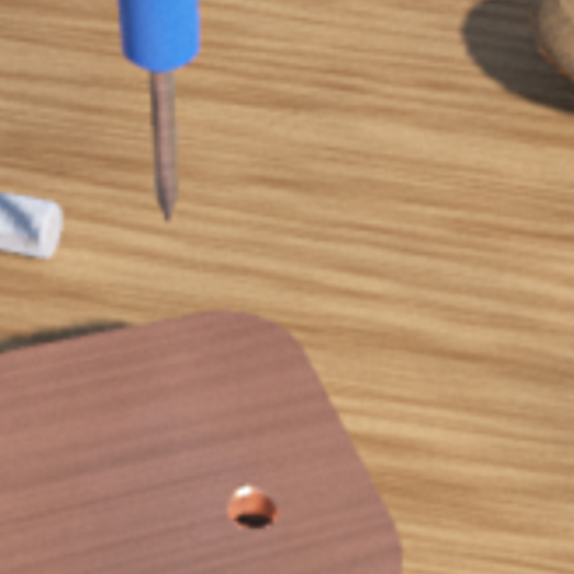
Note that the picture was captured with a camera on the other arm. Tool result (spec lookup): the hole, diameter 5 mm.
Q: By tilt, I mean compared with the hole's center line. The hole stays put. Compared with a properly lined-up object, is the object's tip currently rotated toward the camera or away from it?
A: The tip is rotated 3.0° away from the camera.
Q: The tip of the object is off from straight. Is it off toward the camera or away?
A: away
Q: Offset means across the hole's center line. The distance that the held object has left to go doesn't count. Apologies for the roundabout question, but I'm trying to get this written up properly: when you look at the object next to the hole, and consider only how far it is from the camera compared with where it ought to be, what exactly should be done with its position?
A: Move it closer to the camera
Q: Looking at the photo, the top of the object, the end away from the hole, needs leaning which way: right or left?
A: right
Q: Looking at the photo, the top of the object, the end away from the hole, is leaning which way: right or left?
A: left
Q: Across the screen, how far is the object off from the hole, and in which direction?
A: 11.1 mm to the left
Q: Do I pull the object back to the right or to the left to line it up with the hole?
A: right
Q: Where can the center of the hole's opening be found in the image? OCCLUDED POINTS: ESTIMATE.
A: [253, 508]
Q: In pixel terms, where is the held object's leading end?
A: [167, 221]
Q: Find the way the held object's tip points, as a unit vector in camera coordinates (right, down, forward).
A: [-0.03, 0.68, 0.73]
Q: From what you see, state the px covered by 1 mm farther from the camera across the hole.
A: 7.2
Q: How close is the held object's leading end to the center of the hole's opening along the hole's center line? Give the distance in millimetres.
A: 8.1 mm
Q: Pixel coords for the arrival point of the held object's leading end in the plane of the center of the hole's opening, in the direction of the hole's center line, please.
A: [167, 270]
